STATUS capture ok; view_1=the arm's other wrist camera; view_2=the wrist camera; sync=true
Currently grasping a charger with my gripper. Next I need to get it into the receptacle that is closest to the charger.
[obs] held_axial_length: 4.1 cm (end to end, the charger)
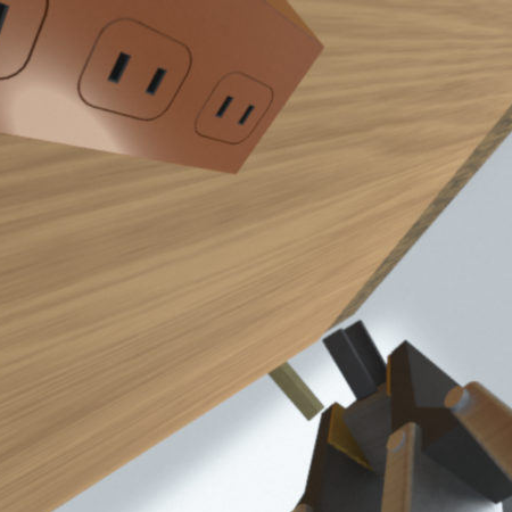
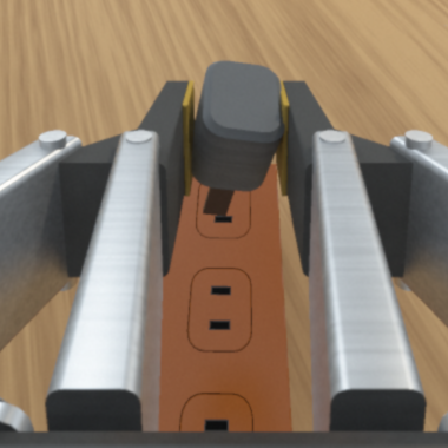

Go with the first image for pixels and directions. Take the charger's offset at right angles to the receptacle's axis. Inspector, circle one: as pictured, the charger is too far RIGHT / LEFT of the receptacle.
Left

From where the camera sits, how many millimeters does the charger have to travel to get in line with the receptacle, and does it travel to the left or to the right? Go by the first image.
1.9 mm, to the right

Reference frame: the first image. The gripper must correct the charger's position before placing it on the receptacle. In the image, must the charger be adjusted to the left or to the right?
To the right

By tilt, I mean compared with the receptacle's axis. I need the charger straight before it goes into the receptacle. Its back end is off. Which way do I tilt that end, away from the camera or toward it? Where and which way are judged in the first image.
Toward the camera.

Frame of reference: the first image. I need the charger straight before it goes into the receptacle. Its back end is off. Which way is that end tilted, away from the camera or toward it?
Away from the camera.

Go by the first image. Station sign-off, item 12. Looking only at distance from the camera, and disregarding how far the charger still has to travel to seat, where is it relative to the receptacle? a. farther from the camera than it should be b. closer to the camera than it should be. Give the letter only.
b

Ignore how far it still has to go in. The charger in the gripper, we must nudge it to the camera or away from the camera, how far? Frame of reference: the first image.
Away from the camera, 3.2 mm.

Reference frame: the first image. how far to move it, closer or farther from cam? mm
farther, 3.2 mm

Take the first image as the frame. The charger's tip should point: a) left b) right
a
